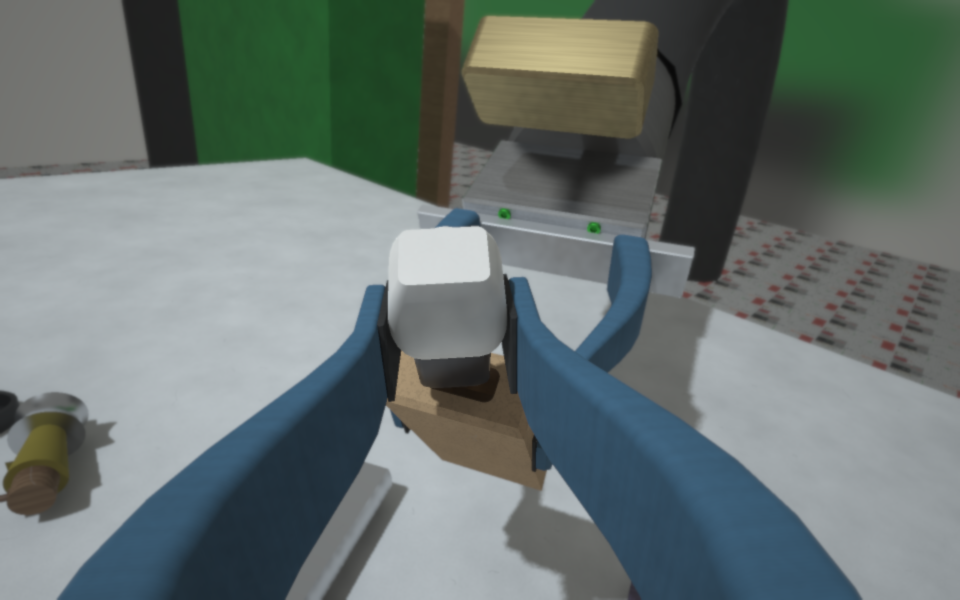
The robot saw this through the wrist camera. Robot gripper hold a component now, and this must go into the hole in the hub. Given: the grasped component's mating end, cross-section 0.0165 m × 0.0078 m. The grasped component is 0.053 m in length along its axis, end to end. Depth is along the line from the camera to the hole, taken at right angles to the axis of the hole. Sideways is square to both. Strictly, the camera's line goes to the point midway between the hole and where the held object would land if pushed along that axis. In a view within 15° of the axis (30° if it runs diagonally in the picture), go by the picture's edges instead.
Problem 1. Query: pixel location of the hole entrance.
(462, 378)

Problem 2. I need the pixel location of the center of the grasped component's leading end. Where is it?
(454, 375)

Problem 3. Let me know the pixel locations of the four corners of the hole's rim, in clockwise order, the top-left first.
(436, 354), (502, 370), (491, 404), (423, 386)

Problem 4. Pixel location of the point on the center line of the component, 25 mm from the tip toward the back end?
(450, 331)

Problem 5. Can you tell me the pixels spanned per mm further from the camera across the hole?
3.8

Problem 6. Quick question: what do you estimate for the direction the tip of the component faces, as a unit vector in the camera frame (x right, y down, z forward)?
[-0.01, 0.48, 0.88]

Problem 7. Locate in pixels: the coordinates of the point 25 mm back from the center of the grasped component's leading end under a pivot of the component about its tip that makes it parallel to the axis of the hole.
(429, 331)

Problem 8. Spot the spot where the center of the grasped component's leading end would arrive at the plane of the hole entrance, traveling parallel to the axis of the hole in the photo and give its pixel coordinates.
(455, 377)

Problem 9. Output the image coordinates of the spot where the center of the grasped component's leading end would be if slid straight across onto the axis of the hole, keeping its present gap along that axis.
(461, 376)

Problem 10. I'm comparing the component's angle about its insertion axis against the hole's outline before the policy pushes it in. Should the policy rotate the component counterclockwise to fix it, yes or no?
No.

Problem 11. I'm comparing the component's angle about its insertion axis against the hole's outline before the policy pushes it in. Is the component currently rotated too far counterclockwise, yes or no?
Yes.

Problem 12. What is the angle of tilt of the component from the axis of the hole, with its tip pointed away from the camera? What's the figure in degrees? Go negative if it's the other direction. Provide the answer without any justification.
4.9

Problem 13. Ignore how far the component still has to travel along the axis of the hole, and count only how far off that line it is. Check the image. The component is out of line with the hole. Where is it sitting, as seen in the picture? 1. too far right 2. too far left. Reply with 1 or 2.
2

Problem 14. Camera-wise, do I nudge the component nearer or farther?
nearer

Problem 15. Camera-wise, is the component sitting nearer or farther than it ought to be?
farther

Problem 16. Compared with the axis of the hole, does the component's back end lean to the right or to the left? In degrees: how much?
8.4 deg right

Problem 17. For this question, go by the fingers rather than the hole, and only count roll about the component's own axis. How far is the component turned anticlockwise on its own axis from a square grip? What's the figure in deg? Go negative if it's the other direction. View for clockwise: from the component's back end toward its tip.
0.0
